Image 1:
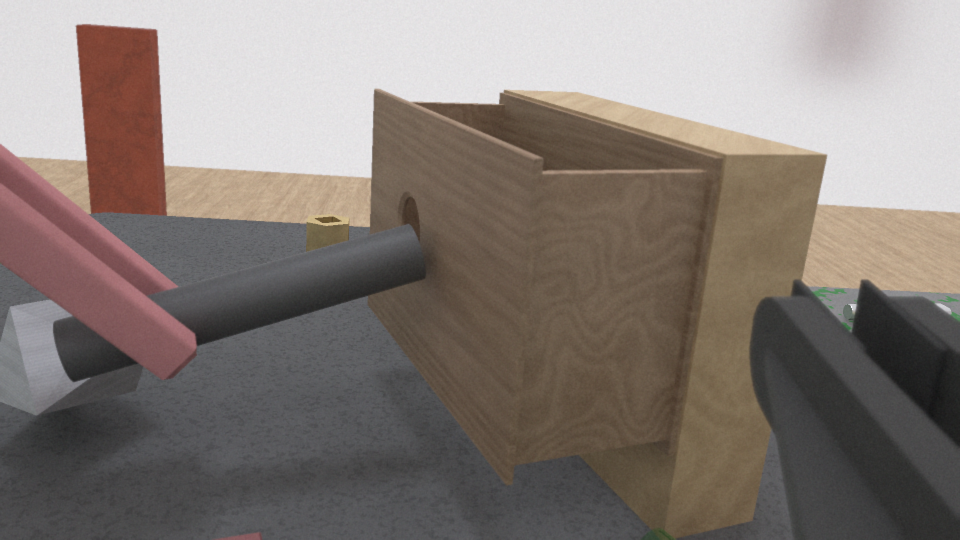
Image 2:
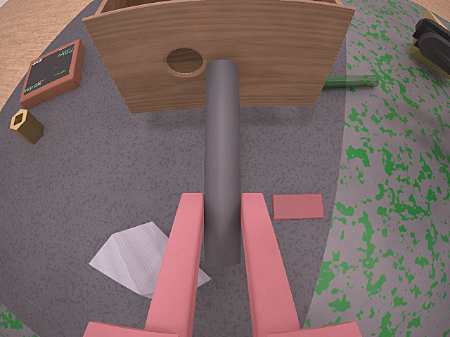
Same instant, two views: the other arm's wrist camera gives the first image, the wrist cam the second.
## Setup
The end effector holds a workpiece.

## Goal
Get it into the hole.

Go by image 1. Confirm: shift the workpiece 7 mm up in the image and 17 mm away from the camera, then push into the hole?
Not yet. Tilt the workpiece's tail end 13° up in the image and 6° towards the camera, pivoting on its tip. Then make that move, and slide it straight in.
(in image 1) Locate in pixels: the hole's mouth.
(408, 228)
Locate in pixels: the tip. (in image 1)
(415, 251)
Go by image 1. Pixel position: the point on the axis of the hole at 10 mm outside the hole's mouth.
(374, 229)
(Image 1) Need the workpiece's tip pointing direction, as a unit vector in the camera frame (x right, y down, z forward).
[0.92, -0.28, 0.28]
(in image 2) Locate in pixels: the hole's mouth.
(184, 63)
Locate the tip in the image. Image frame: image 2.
(222, 68)
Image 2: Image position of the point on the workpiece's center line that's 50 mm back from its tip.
(222, 172)
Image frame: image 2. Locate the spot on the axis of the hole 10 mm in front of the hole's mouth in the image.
(183, 77)
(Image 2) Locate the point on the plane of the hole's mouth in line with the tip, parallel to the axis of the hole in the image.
(222, 63)
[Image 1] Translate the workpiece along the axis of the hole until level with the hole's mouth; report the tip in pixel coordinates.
(428, 251)
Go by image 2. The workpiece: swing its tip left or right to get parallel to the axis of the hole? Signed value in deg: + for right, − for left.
-1
